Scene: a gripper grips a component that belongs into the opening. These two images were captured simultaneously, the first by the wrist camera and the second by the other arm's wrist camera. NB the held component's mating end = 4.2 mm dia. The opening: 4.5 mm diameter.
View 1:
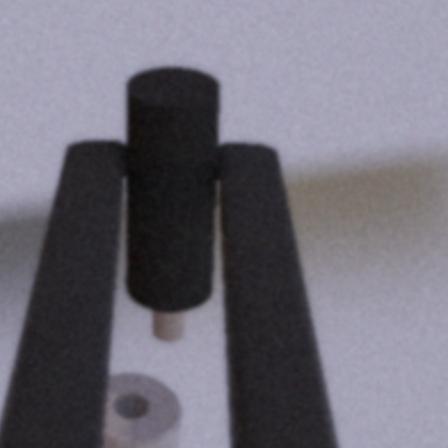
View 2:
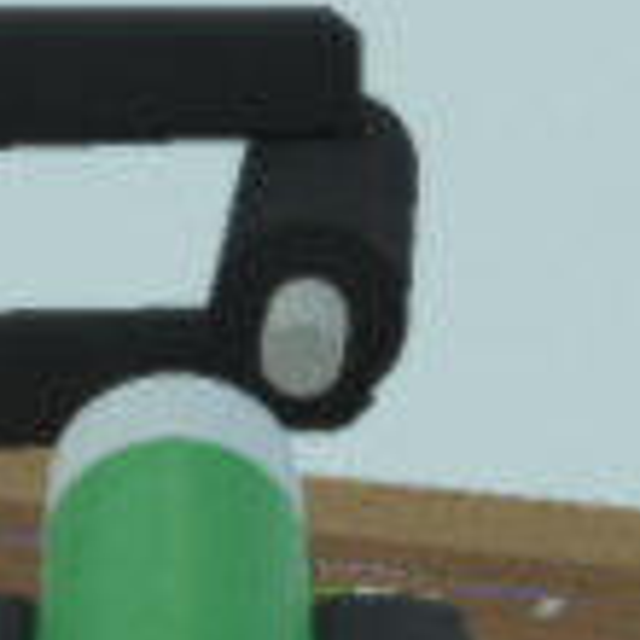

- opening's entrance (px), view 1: x=131, y=405
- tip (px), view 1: x=168, y=332
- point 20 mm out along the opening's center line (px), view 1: x=143, y=274
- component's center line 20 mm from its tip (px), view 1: x=171, y=190
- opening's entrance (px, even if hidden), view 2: x=174, y=487
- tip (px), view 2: x=301, y=359
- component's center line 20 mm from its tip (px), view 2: x=319, y=239
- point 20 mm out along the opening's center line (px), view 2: x=174, y=331
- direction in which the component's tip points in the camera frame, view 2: [-0.09, 0.37, -0.93]
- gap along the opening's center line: 6.2 mm
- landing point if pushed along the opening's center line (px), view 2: x=305, y=408
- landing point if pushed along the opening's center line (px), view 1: x=164, y=370
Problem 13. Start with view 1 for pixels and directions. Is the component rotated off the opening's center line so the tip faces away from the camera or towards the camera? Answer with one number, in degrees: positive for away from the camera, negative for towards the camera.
-4.6
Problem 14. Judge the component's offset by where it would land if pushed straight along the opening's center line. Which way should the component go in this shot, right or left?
It should go left.
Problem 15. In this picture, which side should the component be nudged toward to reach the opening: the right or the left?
It should be nudged toward the left.
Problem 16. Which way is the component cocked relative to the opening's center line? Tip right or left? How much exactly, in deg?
4.1 degrees right
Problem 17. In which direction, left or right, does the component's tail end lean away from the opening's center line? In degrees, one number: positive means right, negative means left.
-4.1
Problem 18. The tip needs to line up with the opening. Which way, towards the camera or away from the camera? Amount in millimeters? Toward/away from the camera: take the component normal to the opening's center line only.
6.8 mm towards
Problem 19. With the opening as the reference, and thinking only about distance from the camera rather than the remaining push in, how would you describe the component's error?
Further from the camera than the target
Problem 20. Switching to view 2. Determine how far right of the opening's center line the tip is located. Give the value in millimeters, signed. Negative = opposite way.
6.6
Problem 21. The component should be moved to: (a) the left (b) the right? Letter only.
a
